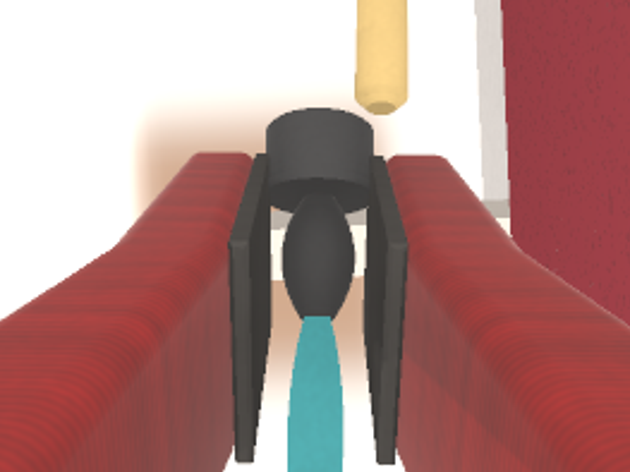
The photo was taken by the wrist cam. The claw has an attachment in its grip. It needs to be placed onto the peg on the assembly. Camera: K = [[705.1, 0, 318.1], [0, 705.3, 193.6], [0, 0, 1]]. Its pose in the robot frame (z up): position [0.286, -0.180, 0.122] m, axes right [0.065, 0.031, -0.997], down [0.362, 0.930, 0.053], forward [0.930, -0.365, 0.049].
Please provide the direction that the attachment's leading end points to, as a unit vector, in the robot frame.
[-0.01, -1.00, -0.05]
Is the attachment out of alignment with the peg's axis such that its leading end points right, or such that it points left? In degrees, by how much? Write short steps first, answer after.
Leading end at (320, 131)
30 mm back along its center line: (315, 409)
If it were straight, that would be at (307, 409)
The difference has a component of 8.5 px right
At about 10.27 px/mm, that's 8.5 / 10.27 = 0.8 mm
Its back end leans asin(0.8 / 30) = 2° that way, so its leading end points left
=> Left, 2°
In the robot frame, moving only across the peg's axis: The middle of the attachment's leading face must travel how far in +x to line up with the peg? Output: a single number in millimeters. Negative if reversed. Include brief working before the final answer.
Move right ≈ 6.6 mm, along [0.04, 0.07, -1.00]
Move away from the camera ≈ -5.2 mm, along [1.00, 0.00, 0.04]
x: 6.6 × 0.04 + -5.2 × 1.0 = -4.9 mm
=> -4.9
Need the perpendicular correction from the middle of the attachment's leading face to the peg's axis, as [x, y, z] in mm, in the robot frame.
[-4.9, 0.5, -6.7]
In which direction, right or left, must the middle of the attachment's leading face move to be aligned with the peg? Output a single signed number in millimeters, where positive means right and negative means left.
6.6
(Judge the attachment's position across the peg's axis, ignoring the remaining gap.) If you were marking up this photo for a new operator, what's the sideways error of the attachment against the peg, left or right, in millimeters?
Left, 6.6 mm
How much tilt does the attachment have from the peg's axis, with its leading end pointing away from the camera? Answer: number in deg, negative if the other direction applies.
-1
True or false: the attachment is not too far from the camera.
False
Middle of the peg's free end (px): (381, 108)
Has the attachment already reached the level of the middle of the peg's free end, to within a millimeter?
Yes
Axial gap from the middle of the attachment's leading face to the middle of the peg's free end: 0.3 mm
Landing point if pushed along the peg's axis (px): (320, 129)
